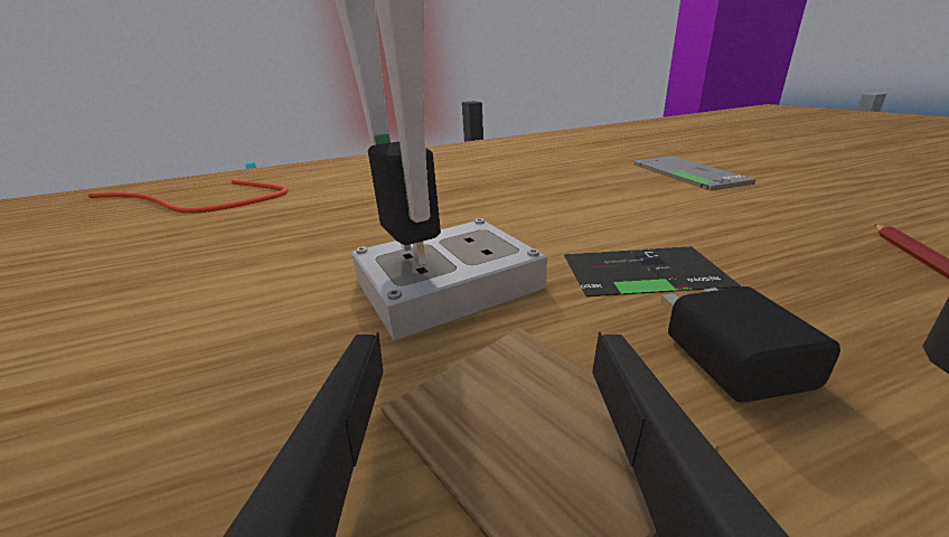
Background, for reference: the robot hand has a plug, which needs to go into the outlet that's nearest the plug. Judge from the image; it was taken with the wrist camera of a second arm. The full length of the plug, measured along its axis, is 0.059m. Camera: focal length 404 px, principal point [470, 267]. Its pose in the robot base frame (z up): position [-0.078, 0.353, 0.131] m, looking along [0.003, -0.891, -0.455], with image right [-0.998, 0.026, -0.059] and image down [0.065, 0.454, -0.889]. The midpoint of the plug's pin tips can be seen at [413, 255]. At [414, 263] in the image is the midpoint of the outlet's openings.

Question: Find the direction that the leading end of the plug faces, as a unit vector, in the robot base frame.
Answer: [0.00, 0.00, -1.00]
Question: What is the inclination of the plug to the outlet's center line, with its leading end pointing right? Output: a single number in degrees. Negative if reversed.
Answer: 0
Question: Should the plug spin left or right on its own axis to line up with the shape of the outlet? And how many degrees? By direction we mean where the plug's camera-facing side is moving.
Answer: 0°
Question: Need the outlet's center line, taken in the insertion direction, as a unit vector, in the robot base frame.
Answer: [0.00, 0.00, -1.00]
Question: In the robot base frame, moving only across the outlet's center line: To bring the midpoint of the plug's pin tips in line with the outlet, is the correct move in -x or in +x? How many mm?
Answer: -x, 0.2 mm
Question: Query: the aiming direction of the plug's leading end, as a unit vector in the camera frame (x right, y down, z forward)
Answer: [0.06, 0.89, 0.45]
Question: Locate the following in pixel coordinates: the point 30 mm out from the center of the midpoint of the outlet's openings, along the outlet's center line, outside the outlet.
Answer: [407, 212]
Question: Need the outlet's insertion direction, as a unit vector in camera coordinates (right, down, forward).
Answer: [0.06, 0.89, 0.45]
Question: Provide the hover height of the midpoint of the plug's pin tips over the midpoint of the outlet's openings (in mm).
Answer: 4.7 mm
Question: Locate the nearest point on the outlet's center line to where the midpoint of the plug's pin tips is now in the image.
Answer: [413, 255]
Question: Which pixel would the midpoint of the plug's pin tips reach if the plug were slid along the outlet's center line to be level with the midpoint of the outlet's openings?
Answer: [414, 263]
